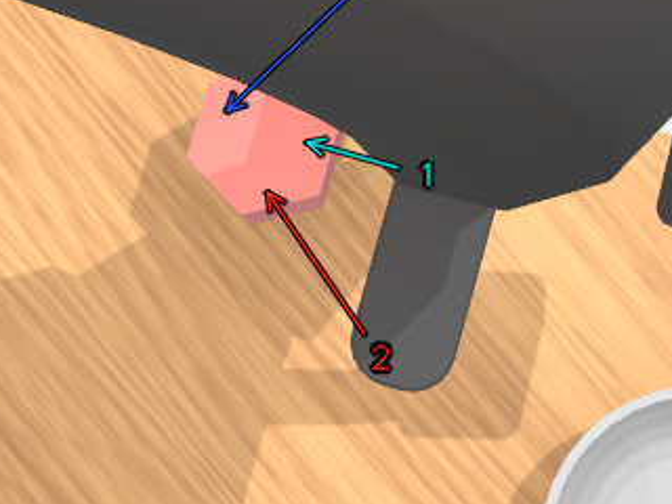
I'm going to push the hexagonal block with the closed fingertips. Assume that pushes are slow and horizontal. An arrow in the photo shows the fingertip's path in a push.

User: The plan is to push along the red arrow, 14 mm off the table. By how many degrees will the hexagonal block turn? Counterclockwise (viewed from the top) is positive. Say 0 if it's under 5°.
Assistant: -14
